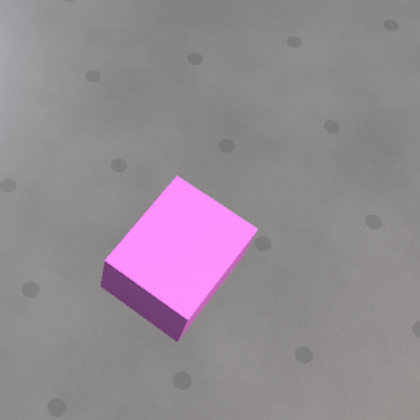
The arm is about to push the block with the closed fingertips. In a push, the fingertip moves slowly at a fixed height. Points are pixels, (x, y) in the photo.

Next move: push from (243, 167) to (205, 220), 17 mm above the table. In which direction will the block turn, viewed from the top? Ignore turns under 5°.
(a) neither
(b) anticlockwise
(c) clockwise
a
